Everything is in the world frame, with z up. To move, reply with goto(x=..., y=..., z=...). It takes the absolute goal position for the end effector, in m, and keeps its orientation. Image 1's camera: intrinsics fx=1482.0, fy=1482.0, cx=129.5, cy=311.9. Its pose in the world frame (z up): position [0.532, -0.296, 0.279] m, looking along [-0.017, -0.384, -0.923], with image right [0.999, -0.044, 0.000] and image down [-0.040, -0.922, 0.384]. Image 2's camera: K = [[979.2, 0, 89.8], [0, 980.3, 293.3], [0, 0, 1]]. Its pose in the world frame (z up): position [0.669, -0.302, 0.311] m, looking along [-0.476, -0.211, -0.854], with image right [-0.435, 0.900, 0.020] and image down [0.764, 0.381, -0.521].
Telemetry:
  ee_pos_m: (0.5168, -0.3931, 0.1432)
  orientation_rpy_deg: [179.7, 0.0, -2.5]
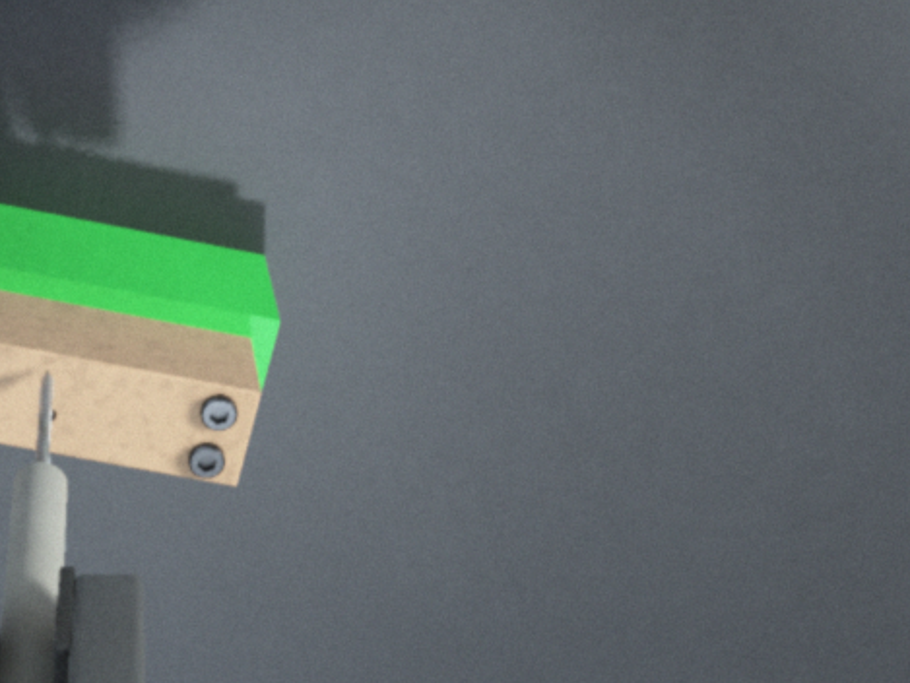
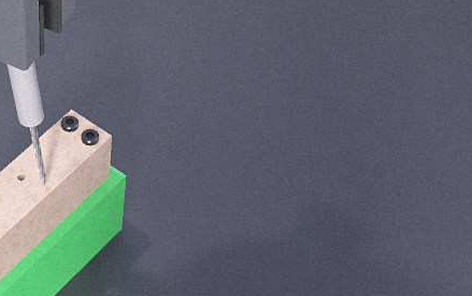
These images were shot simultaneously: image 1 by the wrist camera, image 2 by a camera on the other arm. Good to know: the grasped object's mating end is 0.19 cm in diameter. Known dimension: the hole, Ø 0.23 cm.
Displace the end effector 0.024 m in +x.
goto(x=0.5408, y=-0.3931, z=0.1432)
